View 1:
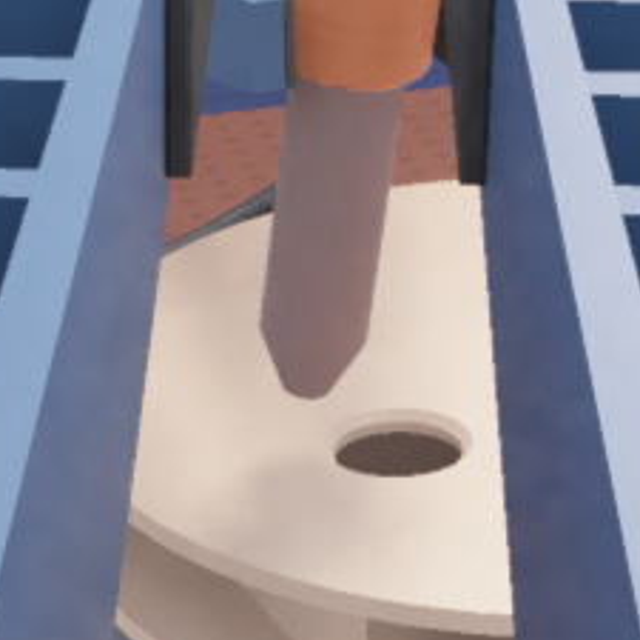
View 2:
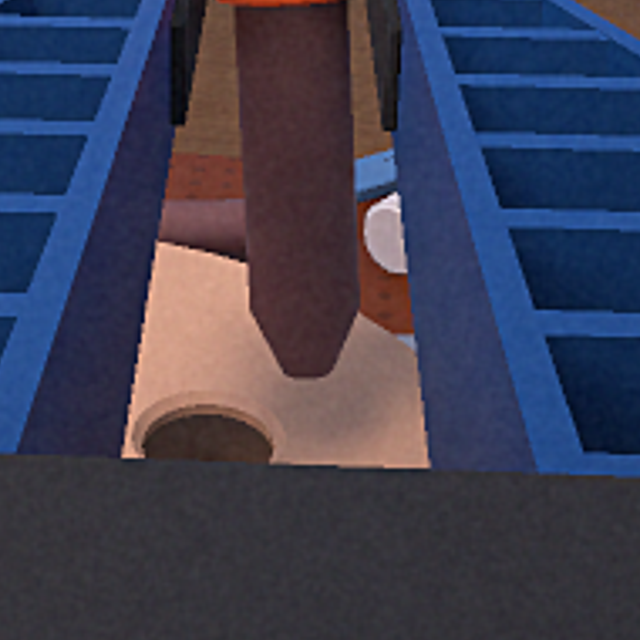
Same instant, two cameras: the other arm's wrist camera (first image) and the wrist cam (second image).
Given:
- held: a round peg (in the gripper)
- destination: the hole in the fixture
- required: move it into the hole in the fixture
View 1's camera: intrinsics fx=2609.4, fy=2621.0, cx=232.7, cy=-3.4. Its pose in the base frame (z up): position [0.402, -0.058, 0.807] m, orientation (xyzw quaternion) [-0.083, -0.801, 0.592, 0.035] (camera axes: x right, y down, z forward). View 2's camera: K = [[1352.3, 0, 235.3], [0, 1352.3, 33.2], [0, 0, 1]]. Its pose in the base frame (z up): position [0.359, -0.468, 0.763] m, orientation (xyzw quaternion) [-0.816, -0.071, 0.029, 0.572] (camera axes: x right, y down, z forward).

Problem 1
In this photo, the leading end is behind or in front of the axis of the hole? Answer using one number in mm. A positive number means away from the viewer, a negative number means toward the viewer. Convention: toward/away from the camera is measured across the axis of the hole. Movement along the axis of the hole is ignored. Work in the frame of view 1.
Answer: -3.9
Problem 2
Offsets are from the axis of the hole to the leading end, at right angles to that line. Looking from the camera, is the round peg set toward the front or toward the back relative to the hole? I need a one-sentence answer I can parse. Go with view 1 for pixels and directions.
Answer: It is set toward the front.
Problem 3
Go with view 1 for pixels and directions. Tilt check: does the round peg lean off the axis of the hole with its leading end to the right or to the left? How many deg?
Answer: left, 8°
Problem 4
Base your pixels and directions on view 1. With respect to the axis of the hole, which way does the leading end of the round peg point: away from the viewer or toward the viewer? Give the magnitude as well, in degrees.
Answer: away, 9°
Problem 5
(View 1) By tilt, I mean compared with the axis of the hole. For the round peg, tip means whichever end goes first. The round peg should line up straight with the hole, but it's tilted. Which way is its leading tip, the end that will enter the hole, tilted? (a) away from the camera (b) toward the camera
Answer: a
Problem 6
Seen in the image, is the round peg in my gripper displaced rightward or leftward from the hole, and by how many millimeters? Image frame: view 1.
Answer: Leftward, 10.7 mm
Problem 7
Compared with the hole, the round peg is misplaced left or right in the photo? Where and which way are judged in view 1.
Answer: Left
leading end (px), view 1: (306, 384)
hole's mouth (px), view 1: (397, 441)
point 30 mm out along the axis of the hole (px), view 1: (391, 209)
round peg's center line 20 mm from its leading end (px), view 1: (325, 239)
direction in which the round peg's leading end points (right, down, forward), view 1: [-0.10, 0.89, 0.44]
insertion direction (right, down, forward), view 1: [0.04, 0.95, 0.30]
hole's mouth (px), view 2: (208, 435)
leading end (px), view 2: (307, 368)
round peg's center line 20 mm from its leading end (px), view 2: (300, 202)
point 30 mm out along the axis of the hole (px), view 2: (215, 209)
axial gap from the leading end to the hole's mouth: 9.7 mm
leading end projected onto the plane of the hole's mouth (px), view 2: (303, 438)
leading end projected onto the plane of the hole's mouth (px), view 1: (309, 459)
